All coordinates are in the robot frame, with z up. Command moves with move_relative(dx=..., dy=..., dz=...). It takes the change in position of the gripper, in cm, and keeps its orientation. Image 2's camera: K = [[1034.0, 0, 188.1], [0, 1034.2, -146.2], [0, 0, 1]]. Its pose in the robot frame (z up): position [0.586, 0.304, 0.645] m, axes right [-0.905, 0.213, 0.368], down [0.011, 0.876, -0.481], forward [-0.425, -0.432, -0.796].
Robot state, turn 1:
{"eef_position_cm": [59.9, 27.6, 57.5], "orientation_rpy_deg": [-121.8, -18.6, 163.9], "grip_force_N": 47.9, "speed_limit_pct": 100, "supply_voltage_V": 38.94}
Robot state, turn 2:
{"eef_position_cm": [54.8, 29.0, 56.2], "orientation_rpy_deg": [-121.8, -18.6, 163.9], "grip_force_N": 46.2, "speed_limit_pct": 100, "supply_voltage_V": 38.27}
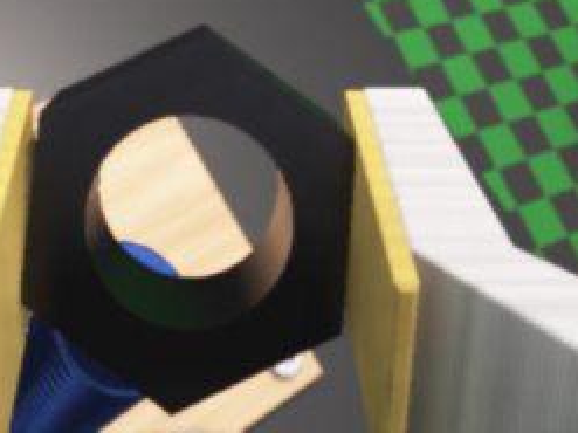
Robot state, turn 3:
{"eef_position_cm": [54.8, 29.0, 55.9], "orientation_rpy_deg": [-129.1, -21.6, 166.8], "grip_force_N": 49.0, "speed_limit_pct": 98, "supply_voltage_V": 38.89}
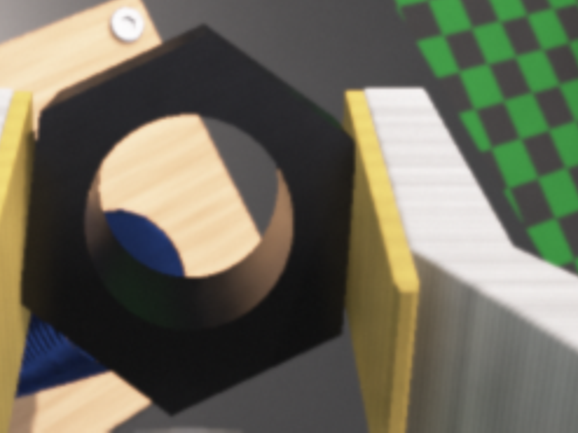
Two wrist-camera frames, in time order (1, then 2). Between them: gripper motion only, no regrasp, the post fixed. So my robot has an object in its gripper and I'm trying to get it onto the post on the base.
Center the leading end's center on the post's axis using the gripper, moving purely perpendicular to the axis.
move_relative(dx=0.1, dy=0.6, dz=0.0)

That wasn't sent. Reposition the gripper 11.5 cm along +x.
move_relative(dx=11.5, dy=0.0, dz=0.0)
